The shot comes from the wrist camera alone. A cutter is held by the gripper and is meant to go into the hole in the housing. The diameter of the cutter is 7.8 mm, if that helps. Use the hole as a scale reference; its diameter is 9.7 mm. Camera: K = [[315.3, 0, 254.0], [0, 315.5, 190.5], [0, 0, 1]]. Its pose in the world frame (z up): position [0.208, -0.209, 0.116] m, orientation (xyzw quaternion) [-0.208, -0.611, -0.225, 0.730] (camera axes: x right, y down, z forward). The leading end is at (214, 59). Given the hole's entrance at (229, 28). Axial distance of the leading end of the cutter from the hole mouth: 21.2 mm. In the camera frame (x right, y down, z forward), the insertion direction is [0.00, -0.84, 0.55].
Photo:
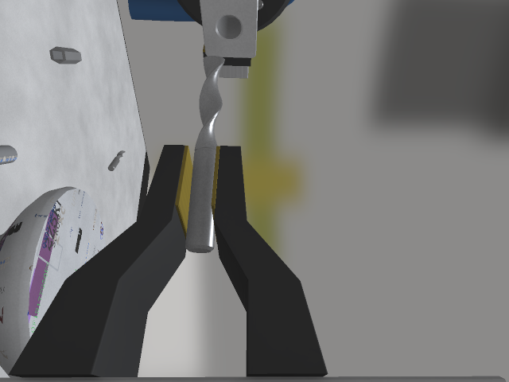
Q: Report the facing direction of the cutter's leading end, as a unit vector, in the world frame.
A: [-0.84, -0.53, 0.10]

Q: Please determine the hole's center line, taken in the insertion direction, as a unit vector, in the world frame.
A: [-0.92, -0.36, 0.11]

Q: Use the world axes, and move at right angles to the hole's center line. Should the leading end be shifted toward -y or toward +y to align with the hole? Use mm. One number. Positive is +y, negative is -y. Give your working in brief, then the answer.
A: Move to the right ≈ 4.5 mm, along [0.09, 0.08, 0.99]
Move away from the viewer ≈ 0.0 mm, along [-0.37, 0.93, -0.05]
y: 4.5 × 0.08 + 0.0 × 0.93 = 0.4 mm
Final answer: 0.4

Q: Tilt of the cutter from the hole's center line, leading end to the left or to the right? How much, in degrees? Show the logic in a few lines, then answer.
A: Leading end at (214, 59)
50 mm back along its center line: (204, 188)
If it were straight, that would be at (201, 172)
The difference has a component of 3.5 px to the right
At about 3.56 px/mm, that's 3.5 / 3.56 = 1.0 mm
Its tail end leans asin(1.0 / 50) = 1° that way, so its leading end points to the left
Final answer: 1 degree left

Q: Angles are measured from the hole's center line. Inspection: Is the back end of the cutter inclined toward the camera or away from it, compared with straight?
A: The back end is inclined 11° away from the camera.

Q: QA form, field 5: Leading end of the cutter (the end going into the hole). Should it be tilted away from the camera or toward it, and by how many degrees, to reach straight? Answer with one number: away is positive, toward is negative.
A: 11°

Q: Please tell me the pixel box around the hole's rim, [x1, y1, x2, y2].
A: [217, 16, 241, 40]

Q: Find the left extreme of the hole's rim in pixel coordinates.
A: (217, 26)

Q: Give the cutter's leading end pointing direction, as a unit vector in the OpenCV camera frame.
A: [0.01, -0.92, 0.38]

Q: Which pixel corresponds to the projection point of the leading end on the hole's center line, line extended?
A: (226, 61)

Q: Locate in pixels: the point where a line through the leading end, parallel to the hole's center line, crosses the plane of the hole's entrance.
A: (217, 26)
